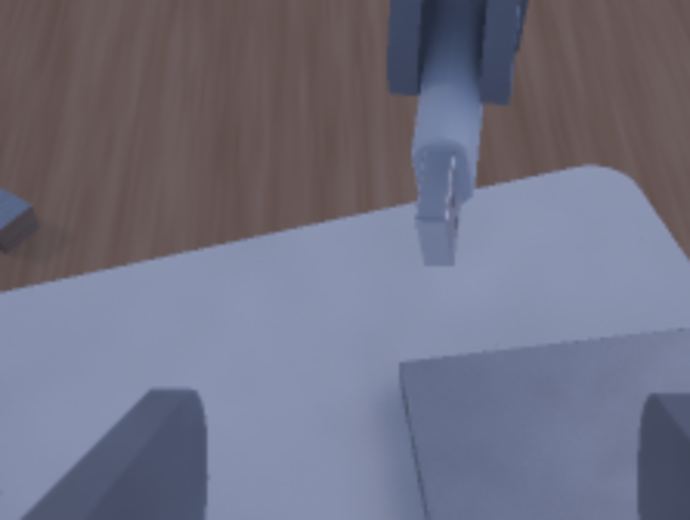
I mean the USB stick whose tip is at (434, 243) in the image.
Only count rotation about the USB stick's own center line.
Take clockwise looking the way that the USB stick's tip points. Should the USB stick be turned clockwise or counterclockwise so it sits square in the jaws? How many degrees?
Counterclockwise, 6°

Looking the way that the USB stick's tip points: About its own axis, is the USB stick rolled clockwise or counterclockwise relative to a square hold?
Clockwise

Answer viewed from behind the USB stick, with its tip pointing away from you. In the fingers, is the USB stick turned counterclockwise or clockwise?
Clockwise

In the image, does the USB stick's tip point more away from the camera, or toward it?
Toward
